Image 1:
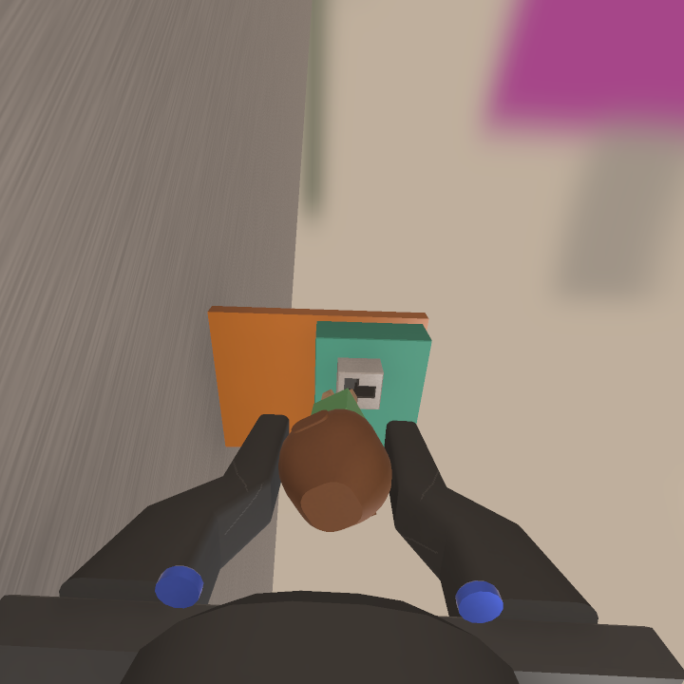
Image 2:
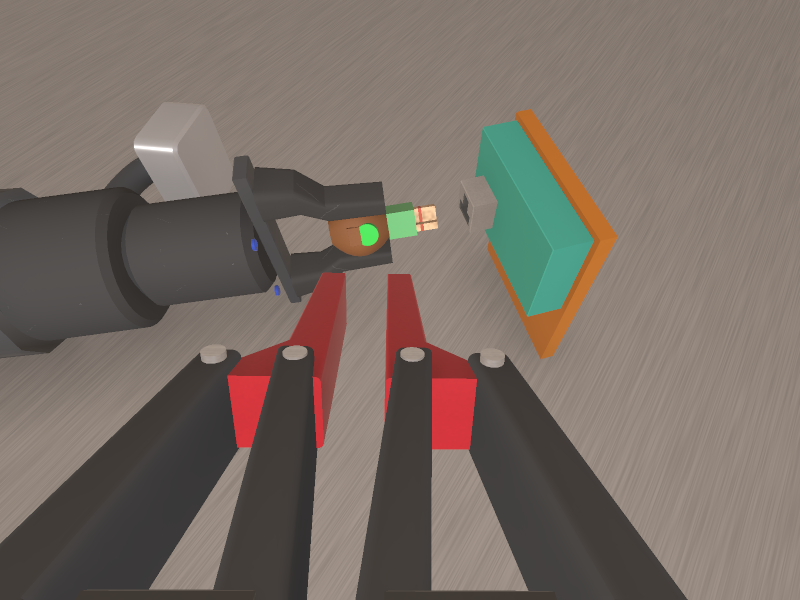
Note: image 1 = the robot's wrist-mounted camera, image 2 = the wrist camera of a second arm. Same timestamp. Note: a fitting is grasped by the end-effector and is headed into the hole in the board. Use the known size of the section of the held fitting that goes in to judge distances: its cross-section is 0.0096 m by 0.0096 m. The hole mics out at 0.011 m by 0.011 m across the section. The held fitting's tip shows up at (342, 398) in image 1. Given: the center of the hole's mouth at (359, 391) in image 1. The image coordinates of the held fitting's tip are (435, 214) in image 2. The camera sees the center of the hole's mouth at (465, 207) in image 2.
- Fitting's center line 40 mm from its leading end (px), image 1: (334, 479)
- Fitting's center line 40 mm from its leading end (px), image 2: (349, 228)
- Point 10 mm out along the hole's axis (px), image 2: (443, 211)
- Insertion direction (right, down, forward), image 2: [0.96, -0.23, 0.14]
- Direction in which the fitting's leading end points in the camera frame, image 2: [0.99, -0.15, -0.02]
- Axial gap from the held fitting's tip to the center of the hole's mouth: 11.5 mm
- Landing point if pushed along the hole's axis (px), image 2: (459, 209)
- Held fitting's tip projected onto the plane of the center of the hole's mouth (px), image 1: (341, 379)
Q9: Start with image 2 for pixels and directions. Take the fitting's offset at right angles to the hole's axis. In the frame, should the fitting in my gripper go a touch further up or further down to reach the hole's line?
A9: up
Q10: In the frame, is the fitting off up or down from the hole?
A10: down
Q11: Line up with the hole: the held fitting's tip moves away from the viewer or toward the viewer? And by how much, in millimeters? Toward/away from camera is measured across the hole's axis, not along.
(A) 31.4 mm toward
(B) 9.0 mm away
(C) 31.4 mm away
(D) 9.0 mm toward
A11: D
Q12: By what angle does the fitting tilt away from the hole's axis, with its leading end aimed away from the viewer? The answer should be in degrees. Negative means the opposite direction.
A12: -10
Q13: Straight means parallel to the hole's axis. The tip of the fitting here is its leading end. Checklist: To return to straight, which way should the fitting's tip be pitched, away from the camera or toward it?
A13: The tip should be pitched 10° away from the camera.
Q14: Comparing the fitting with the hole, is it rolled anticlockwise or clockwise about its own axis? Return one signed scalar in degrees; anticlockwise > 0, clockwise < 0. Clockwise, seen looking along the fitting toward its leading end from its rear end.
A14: 31
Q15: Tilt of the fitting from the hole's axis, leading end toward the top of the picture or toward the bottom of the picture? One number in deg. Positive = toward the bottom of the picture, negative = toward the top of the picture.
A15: 3
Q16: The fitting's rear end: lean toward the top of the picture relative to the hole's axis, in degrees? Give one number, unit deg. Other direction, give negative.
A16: 3
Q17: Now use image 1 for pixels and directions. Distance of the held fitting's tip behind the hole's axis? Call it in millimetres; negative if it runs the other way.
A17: -6.4
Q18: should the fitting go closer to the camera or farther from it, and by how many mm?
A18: farther from the camera, 6.4 mm
